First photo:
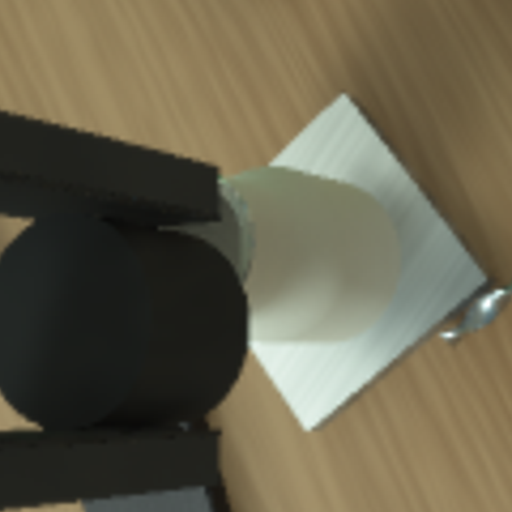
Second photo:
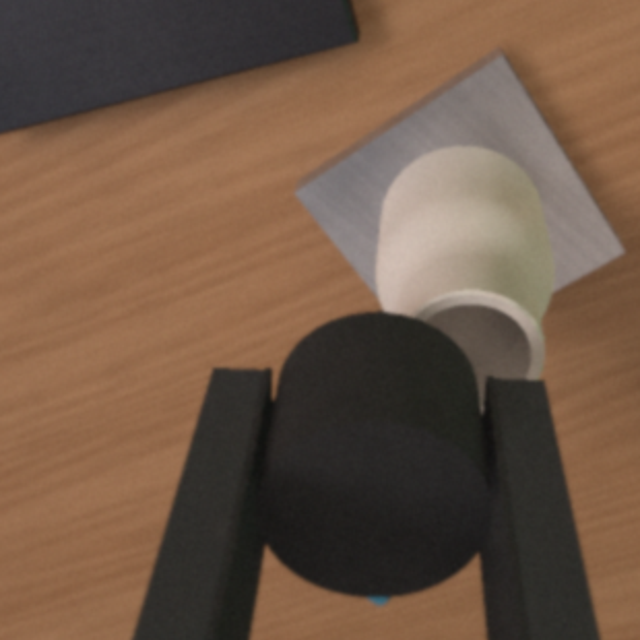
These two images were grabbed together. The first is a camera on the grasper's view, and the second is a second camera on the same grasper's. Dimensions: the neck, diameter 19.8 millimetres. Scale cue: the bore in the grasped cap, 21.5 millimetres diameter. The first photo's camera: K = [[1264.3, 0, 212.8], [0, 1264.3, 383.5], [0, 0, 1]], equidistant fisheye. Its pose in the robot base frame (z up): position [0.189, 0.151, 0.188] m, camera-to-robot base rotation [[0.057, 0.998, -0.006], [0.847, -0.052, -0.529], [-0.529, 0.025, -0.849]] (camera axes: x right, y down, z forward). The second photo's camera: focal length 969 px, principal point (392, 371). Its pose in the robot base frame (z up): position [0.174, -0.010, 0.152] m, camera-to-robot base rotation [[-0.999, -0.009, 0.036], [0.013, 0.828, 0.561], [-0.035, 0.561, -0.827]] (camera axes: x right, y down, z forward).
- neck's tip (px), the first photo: (190, 244)
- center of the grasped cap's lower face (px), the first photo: (167, 328)
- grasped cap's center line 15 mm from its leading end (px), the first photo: (96, 323)
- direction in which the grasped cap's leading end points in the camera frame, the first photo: [0.53, 0.01, 0.85]
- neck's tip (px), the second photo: (469, 358)
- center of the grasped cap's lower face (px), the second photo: (377, 397)
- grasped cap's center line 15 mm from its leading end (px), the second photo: (375, 475)
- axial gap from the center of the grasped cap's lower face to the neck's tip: 0.78 cm
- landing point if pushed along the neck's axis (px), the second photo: (380, 362)
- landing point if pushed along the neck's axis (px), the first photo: (200, 329)

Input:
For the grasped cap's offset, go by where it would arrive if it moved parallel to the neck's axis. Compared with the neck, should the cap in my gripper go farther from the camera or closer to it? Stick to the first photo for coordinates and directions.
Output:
It should go farther from the camera.

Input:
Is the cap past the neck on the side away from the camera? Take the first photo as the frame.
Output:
No

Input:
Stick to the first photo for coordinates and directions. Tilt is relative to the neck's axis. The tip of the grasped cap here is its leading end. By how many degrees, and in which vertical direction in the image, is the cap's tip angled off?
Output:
2° down

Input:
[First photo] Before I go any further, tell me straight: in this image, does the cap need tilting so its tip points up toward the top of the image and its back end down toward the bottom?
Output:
Yes

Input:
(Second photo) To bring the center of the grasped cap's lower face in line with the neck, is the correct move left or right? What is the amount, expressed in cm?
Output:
right, 1.16 cm
